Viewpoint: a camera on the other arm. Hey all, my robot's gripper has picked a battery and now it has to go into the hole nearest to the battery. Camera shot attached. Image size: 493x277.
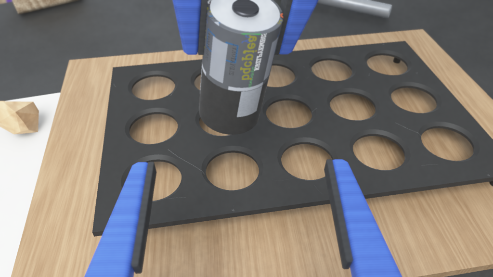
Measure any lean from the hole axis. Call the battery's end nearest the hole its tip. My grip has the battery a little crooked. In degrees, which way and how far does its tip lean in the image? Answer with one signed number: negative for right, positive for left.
8°
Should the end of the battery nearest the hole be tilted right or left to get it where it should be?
right
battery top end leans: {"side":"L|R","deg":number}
{"side":"R","deg":8}
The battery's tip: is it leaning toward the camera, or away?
away
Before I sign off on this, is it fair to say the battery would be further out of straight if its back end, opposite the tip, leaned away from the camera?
No
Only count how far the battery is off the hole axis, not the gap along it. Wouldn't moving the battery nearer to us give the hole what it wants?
No
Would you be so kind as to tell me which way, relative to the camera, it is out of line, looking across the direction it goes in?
Toward the camera
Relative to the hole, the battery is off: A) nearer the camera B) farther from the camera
A
